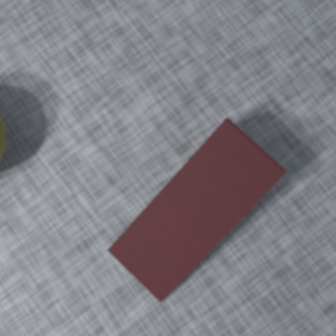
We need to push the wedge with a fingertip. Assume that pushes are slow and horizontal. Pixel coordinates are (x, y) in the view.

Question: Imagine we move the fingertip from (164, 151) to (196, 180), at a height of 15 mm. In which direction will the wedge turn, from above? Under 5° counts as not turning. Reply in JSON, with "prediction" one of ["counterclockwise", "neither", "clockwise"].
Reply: {"prediction": "neither"}
